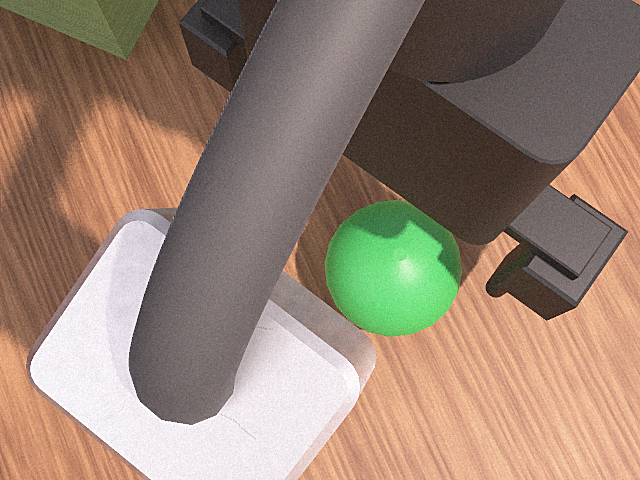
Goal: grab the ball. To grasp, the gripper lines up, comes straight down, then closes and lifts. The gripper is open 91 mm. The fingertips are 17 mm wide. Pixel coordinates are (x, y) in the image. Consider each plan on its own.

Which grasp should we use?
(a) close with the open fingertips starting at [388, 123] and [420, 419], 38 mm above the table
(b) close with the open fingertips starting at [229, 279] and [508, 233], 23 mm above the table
(b)

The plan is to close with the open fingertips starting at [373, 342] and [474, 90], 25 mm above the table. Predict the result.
It's held firmly, and lifts cleanly.

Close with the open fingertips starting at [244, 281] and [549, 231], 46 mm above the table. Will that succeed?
No

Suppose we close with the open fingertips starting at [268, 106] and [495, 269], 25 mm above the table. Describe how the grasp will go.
A finger catches its edge, and pushes it aside.

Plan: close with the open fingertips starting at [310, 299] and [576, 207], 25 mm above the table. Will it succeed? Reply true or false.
true
